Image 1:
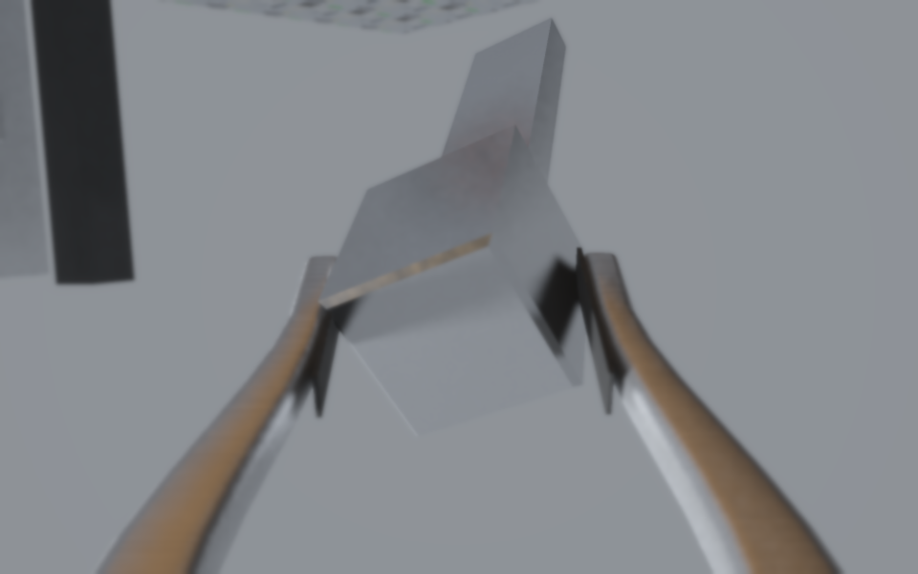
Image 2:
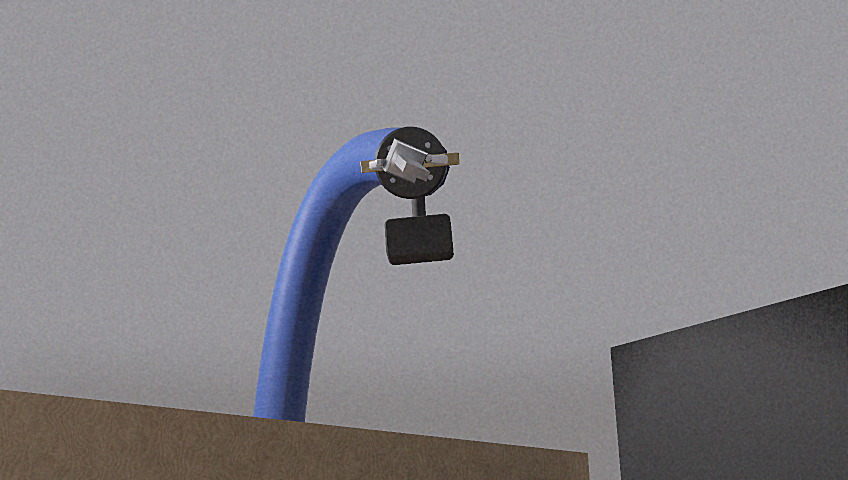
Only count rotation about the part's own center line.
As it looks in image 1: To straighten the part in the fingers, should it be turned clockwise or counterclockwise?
Clockwise
